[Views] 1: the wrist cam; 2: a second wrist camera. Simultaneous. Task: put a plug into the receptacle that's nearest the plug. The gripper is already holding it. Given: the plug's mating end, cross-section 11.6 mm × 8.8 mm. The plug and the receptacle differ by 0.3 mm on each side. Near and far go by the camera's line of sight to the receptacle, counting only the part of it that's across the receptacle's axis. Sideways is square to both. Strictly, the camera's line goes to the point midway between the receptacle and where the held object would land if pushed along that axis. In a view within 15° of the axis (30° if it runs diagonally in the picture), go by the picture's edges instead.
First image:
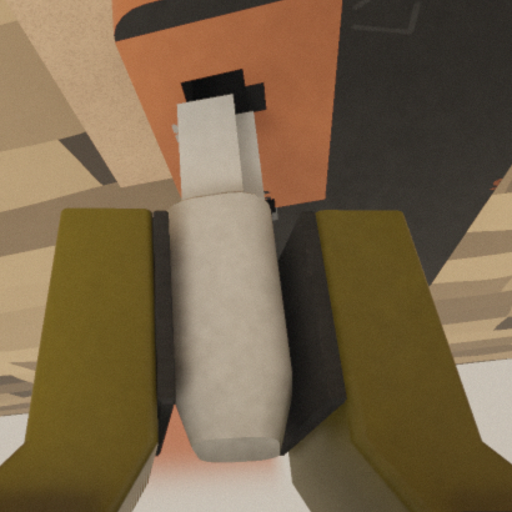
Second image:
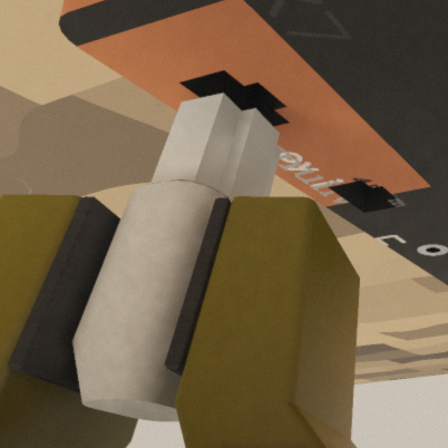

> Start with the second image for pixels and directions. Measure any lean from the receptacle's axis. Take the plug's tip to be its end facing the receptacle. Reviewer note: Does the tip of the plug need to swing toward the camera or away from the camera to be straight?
The tip needs to swing 7° toward the camera.
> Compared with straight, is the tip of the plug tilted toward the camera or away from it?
The tip is tilted 7° away from the camera.
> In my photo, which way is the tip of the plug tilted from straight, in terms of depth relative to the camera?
Away from the camera
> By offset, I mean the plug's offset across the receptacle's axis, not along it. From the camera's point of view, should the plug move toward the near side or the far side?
Toward the near side.
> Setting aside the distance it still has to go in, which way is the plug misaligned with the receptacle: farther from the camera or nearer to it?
Farther
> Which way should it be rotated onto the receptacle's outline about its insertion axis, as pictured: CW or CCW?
CCW
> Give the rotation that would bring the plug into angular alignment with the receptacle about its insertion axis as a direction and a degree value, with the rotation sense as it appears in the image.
anticlockwise 2 deg
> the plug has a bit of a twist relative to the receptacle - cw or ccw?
cw
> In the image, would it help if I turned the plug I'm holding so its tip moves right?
No
